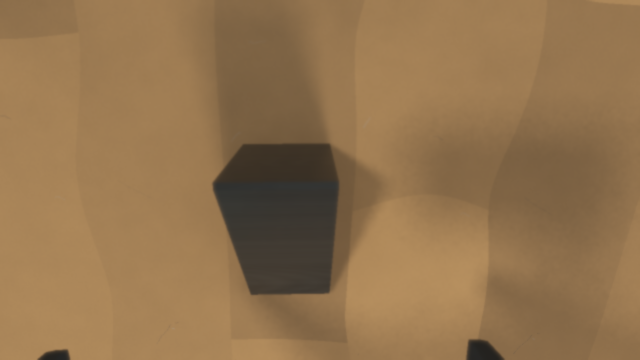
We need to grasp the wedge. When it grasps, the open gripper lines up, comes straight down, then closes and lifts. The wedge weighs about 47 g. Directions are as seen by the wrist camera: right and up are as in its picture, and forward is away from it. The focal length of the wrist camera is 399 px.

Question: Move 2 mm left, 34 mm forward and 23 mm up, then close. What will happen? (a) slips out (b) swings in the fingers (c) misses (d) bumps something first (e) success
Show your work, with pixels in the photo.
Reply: Open fingertips: (133, 238) and (421, 233)
Their height above the table: 31 mm
Way in: clear.
The fingers overlap it by 5 mm from their tips.
Width at the pads: 31 mm
Once gripped, the pads press on it head-on.
Weight: about 47 g
Center of mass: (285, 215), 1 mm horizontally from the middle of where it's gripped
The pads can hold that.
Answer: e

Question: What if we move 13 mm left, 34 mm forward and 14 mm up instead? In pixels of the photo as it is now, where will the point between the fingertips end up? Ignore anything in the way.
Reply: (243, 265)
